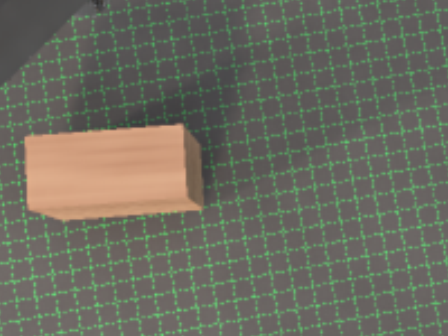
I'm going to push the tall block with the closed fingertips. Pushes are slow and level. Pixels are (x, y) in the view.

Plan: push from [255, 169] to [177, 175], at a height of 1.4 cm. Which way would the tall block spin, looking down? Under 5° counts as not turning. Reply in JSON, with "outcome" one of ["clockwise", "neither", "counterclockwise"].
{"outcome": "neither"}
